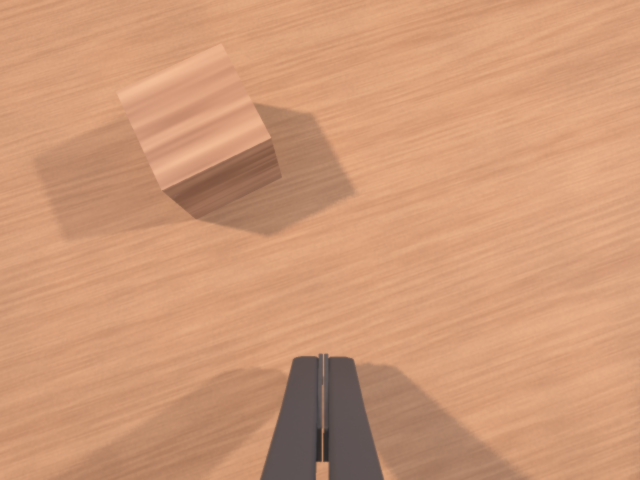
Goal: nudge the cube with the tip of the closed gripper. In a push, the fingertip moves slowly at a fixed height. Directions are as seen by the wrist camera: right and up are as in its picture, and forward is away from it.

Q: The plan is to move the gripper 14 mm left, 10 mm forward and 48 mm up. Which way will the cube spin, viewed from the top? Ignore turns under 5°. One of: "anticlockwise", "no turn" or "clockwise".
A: anticlockwise

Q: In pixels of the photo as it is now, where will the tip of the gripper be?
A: [263, 154]

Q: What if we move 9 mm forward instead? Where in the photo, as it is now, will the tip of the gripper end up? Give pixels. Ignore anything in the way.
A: [323, 358]

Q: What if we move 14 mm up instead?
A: [323, 302]

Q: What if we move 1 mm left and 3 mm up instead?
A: [318, 353]
